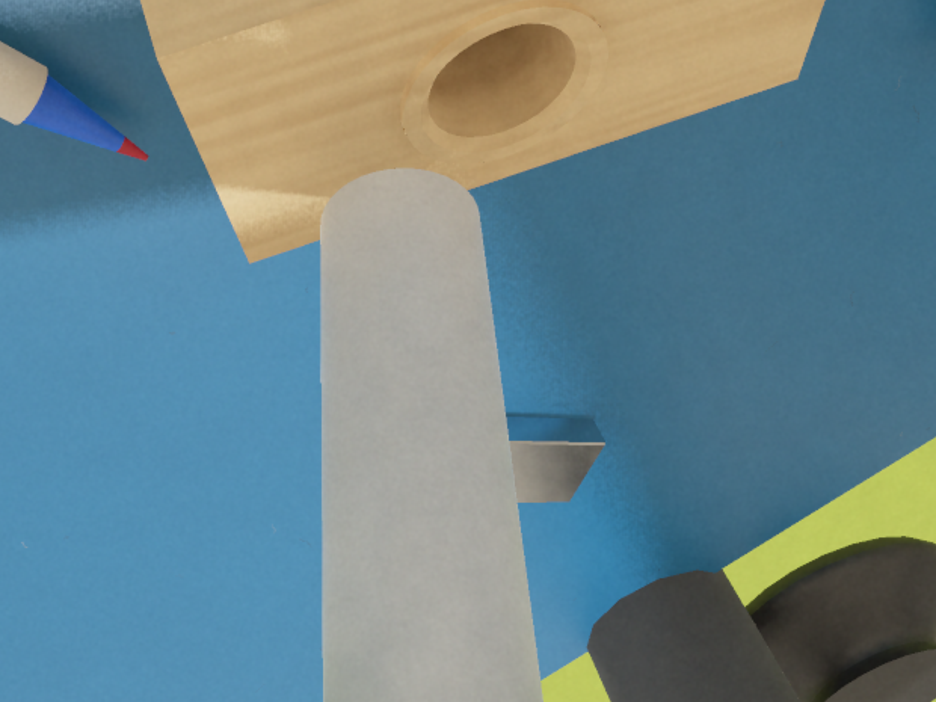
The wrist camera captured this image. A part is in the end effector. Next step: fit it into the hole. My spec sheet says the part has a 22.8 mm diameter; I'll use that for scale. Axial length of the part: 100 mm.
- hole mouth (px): (506, 91)
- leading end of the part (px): (399, 214)
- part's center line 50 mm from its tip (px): (421, 536)
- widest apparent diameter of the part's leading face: 130 px
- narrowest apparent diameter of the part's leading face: 87 px
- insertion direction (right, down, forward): [-0.31, -0.82, 0.48]
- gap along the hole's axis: 10.5 mm
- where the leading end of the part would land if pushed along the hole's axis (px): (377, 159)
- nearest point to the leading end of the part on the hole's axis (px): (533, 145)
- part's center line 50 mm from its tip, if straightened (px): (528, 537)
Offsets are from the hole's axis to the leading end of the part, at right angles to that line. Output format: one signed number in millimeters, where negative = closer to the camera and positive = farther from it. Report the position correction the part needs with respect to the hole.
-1.7
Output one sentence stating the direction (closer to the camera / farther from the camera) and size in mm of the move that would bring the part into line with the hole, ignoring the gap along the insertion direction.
Move it 1.7 mm closer to the camera.
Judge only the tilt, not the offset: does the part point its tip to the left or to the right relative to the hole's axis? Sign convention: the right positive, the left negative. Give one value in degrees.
12
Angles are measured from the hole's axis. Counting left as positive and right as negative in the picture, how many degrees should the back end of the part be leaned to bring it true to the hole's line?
-12°
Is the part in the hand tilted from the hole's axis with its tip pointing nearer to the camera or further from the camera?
further
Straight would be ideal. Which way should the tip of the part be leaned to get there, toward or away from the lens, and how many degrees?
Toward the lens, 12°
